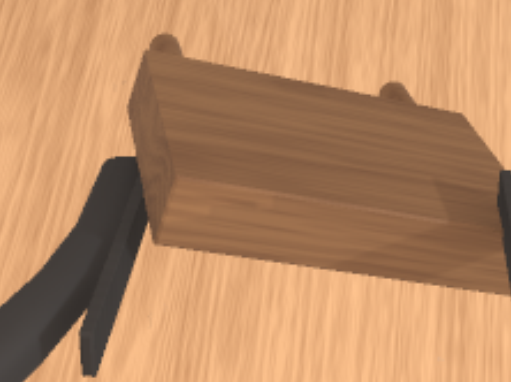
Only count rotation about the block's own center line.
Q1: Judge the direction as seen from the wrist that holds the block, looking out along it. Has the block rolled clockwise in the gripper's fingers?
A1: Yes
